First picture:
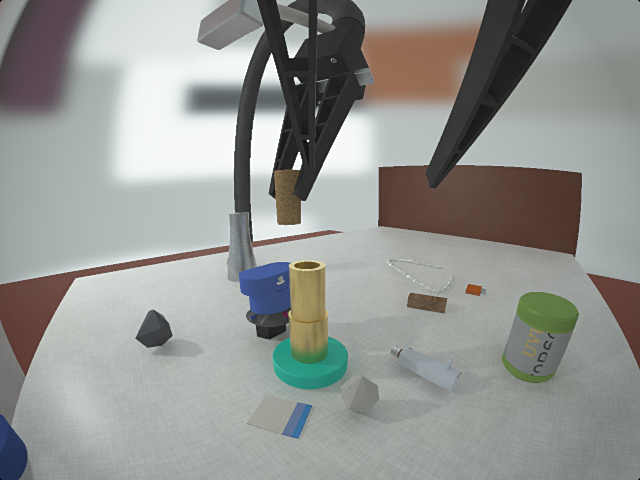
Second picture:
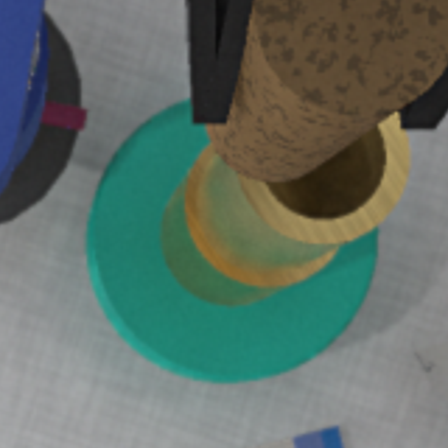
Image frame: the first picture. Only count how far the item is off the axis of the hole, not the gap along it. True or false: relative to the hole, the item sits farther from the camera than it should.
True
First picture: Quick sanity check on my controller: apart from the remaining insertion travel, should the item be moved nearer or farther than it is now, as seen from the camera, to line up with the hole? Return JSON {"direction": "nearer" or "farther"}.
{"direction": "nearer"}
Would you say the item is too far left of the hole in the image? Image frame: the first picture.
Yes
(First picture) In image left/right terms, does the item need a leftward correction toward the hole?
No
